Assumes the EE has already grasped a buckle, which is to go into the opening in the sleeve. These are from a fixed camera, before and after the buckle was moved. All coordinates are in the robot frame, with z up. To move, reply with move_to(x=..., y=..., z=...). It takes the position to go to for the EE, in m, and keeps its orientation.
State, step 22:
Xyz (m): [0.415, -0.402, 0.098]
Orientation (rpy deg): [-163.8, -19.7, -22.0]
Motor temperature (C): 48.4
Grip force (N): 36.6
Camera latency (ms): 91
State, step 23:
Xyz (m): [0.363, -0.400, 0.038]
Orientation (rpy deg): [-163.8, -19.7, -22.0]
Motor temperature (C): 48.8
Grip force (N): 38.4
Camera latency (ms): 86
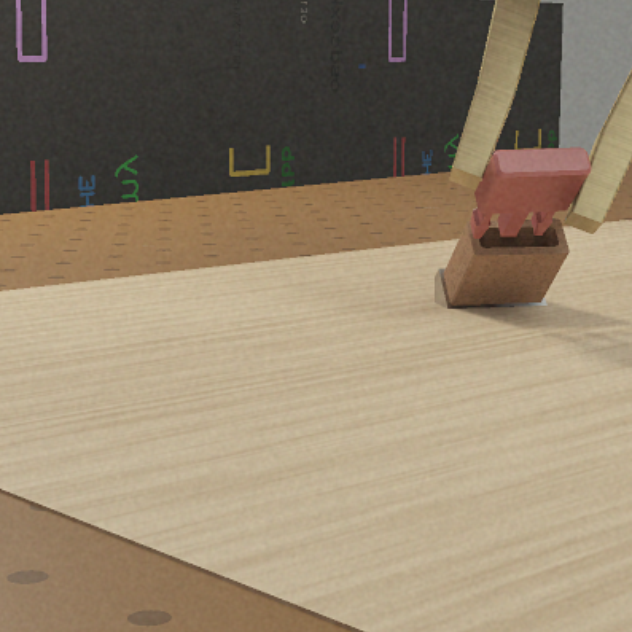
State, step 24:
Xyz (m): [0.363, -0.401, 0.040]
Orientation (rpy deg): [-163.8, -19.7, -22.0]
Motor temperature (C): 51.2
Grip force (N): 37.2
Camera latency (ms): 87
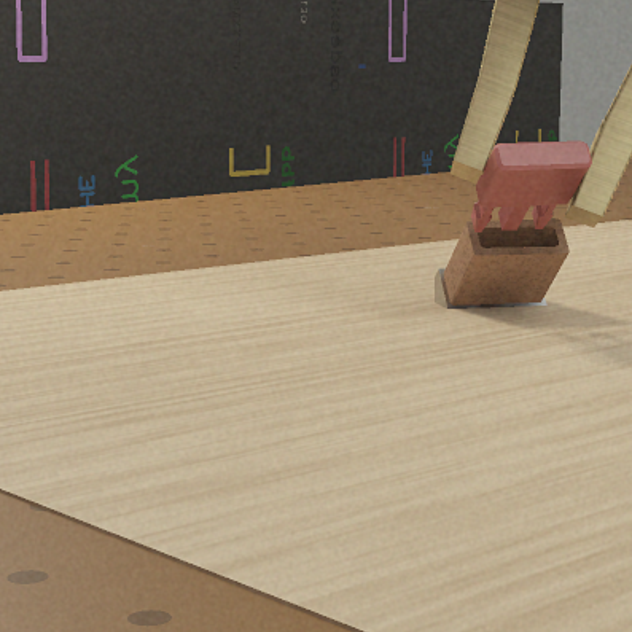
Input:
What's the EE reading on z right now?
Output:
0.040
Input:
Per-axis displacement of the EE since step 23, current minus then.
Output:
[0.000, -0.001, 0.002]
